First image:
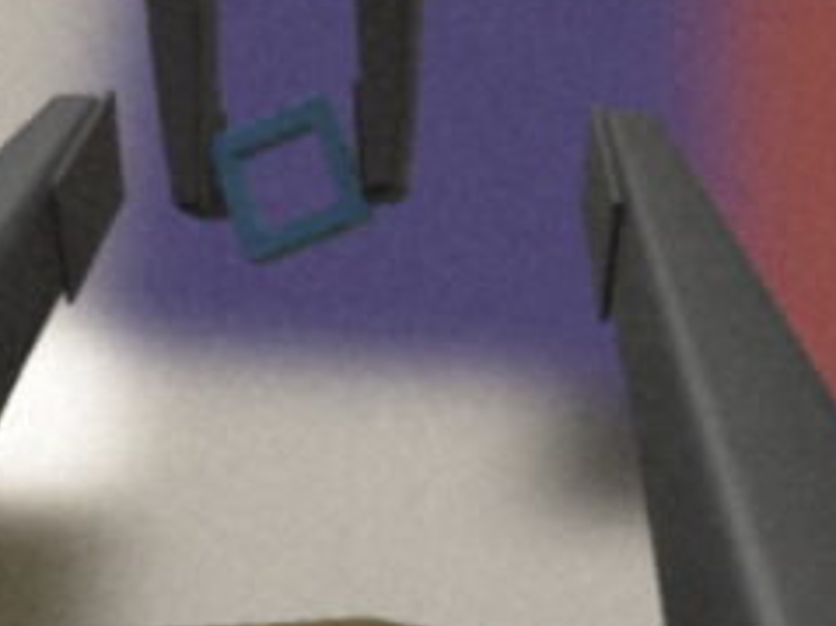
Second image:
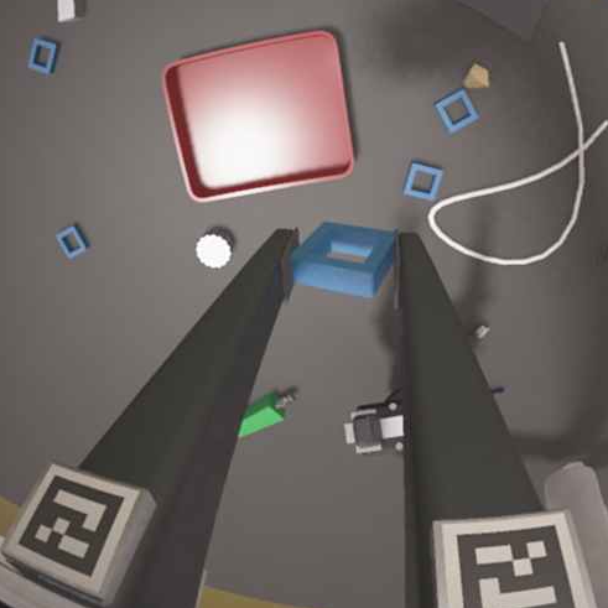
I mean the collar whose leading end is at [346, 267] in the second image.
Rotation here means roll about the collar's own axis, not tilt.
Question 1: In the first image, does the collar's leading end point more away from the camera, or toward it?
Toward
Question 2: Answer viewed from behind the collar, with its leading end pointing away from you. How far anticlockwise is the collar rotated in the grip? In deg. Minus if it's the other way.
-17
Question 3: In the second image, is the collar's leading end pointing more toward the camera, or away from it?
Away
